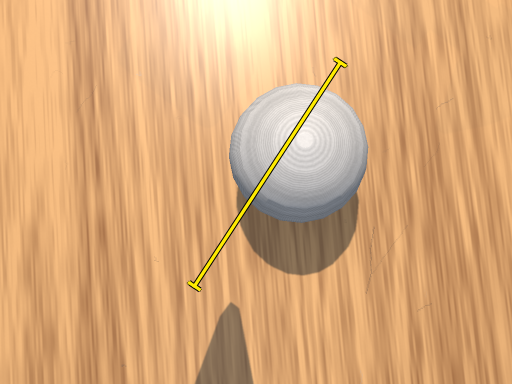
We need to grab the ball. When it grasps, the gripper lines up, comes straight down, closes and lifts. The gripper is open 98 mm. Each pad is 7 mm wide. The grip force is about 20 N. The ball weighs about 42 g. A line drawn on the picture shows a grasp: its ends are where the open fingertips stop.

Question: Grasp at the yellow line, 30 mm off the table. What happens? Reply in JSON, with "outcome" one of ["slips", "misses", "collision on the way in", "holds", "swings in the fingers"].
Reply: {"outcome": "holds"}
